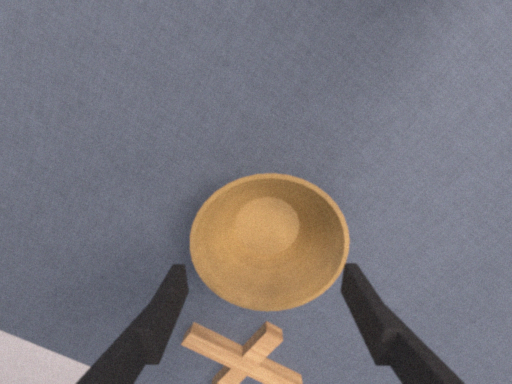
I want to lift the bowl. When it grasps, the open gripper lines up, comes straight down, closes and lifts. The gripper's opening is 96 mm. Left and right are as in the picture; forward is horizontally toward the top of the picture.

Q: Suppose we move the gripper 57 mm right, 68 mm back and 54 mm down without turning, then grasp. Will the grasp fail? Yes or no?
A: Yes
